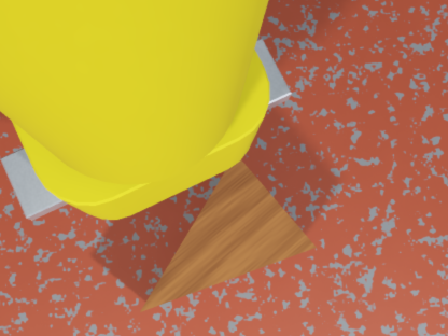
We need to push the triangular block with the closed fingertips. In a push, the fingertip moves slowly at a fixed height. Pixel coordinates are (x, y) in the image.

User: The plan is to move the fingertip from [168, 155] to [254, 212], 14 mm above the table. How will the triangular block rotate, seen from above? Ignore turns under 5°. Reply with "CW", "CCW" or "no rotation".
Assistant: CW
